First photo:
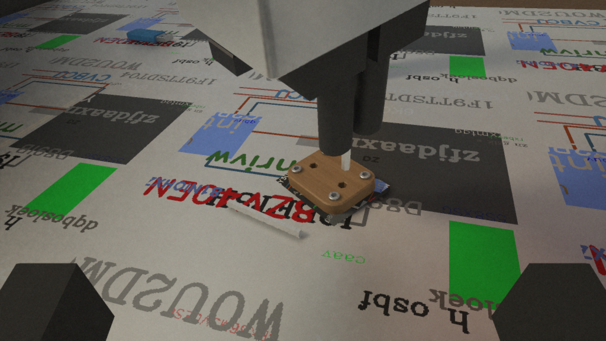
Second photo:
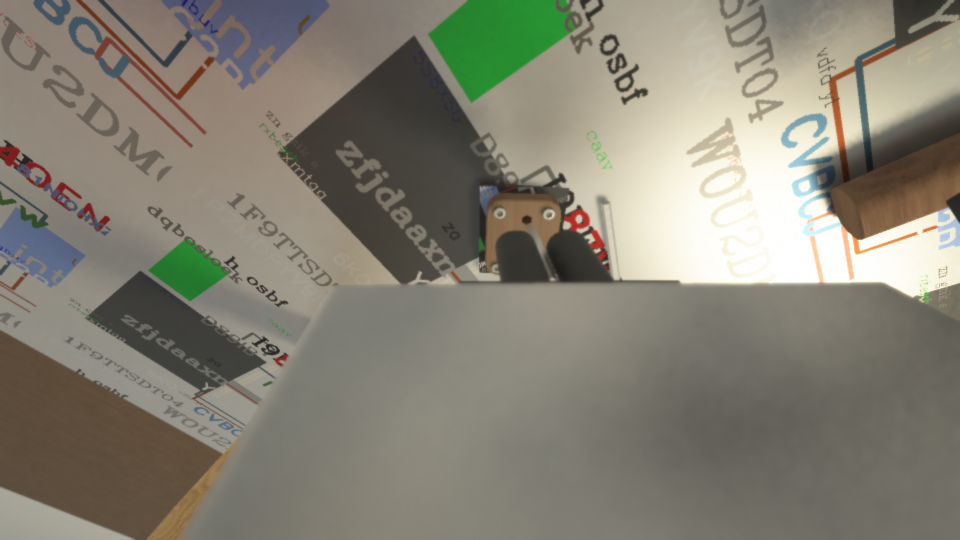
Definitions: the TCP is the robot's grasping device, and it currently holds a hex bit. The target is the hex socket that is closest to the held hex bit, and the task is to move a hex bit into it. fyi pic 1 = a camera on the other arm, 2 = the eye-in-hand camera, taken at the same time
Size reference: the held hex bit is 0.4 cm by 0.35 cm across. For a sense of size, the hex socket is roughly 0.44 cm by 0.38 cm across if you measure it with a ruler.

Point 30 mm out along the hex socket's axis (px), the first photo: (338, 132)
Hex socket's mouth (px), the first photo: (342, 184)
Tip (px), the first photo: (345, 168)

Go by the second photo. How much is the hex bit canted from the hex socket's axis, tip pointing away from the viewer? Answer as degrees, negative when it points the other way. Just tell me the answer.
7
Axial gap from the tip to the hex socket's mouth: 12.0 mm

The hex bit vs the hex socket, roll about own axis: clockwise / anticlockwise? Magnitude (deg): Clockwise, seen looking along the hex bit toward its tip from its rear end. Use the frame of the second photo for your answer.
Unclear from this view: probably between 25° clockwise and 3° anticlockwise. I'd look again from closer, or from another side.
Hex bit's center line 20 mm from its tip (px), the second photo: (539, 251)

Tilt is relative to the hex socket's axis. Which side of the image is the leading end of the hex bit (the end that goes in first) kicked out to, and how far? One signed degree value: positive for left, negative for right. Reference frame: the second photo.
5°

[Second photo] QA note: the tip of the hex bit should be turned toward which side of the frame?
Right
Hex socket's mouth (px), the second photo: (526, 220)
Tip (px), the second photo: (530, 228)
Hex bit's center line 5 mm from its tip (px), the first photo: (345, 160)
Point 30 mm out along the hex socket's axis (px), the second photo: (533, 262)

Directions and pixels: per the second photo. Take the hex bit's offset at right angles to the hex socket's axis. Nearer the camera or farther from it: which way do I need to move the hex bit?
Farther from it.
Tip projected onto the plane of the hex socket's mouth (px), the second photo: (527, 213)
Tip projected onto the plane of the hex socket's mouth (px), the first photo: (346, 187)
